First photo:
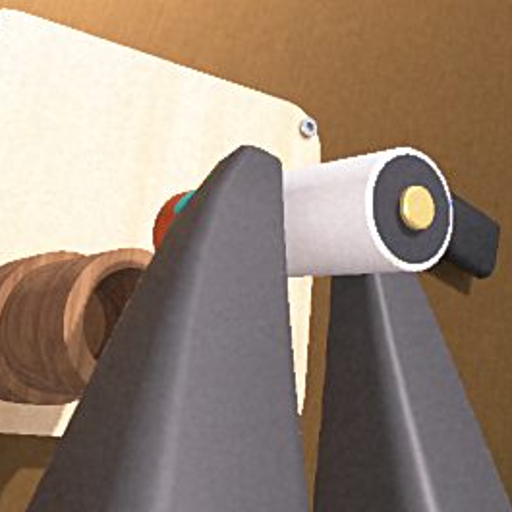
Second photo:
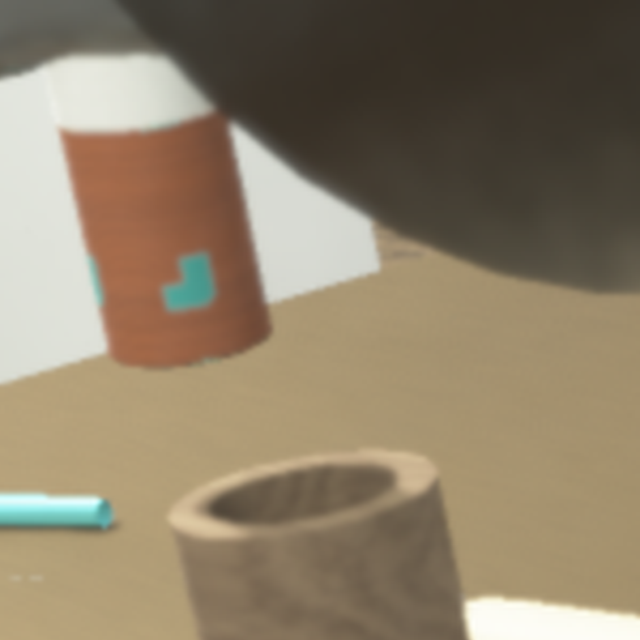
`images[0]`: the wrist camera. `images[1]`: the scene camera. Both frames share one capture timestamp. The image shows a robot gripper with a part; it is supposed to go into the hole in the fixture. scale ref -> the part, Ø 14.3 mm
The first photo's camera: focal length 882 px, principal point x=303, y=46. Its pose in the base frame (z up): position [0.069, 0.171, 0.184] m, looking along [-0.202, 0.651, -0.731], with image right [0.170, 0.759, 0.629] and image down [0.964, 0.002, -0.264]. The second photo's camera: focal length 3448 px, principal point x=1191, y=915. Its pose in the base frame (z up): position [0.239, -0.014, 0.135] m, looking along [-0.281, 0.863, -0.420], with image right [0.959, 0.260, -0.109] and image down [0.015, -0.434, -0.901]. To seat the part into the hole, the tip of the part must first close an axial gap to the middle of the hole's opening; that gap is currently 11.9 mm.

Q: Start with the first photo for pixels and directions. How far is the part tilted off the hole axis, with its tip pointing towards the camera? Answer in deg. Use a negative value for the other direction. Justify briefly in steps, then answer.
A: Tip at x=190, y=236
50 mm back along its center line: x=412, y=208
If it were straight, that would be at x=415, y=191
The difference has a component of 5.2 px nearer to the camera
At about 5.82 px/mm, that's 5.2 / 5.82 = 0.9 mm
Its back end leans asin(0.9 / 50) = 1° that way, so its tip points further from the camera
So: -1
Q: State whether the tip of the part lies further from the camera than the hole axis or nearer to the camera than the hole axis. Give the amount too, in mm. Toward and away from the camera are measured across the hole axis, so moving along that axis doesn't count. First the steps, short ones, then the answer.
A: The first photo: tip at x=190, y=236, hole at x=130, y=320
The second photo: tip at x=191, y=345, hole at x=303, y=493
Let g be the gap along the axis, d the offset away from the first photo's camera, and s the offset downward in the first photo
s ≈ -11.8 mm
In the first photo it looks 9.6 mm out along the axis: 0.48 g + 0.88 d + 0.07 s = 9.6
In the second photo it looks 14.5 mm out along the axis: 0.96 g + 0.22 d - 0.15 s = 14.5
Solving: g = 12.1 mm, d = 5.3 mm
So: Further, 5.3 mm
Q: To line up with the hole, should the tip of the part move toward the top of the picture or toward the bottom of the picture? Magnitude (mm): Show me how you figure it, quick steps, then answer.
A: Tip at x=190, y=236, hole at x=130, y=320
Gap along the axis ≈ 11.9 mm
Pushed straight in, it lands at x=153, y=243
Its miss has a component of 72.8 px toward the top of the picture
Scale that way ≈ 6.2 px/mm
Offset = 72.8 / 6.2 = 11.7 mm
So: Down, 11.7 mm
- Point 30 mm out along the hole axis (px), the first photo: x=236, y=312
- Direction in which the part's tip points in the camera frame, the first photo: [-0.62, 0.23, 0.75]
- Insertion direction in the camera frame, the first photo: [-0.63, 0.26, 0.73]
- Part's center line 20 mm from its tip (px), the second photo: x=143, y=121
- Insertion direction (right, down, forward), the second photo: [0.11, 0.90, 0.42]
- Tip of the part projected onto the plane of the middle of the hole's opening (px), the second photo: x=222, y=473
